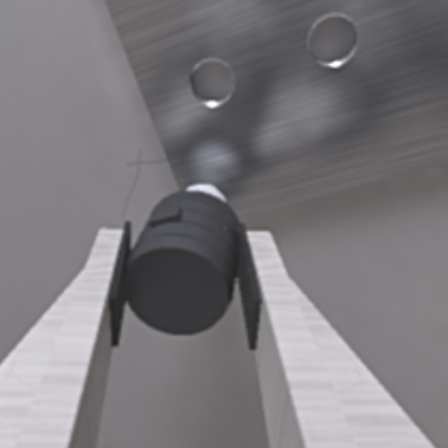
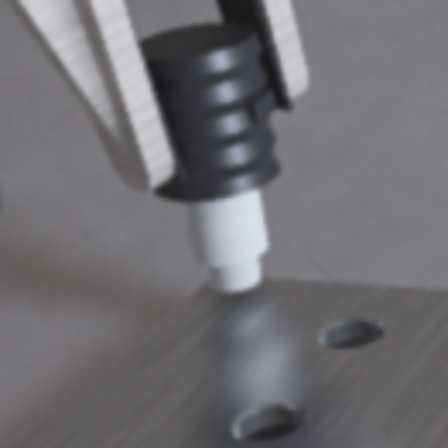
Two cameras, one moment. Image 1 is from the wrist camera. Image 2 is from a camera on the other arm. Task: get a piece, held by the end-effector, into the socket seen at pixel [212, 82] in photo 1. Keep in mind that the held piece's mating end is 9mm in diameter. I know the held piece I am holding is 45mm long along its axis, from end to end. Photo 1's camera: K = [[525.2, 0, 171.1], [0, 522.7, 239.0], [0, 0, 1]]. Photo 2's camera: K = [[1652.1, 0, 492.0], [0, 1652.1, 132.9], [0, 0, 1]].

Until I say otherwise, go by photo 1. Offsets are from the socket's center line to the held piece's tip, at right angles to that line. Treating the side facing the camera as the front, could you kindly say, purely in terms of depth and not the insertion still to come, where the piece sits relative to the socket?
Behind it
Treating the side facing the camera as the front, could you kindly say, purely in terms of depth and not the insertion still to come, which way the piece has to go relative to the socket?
Toward the front
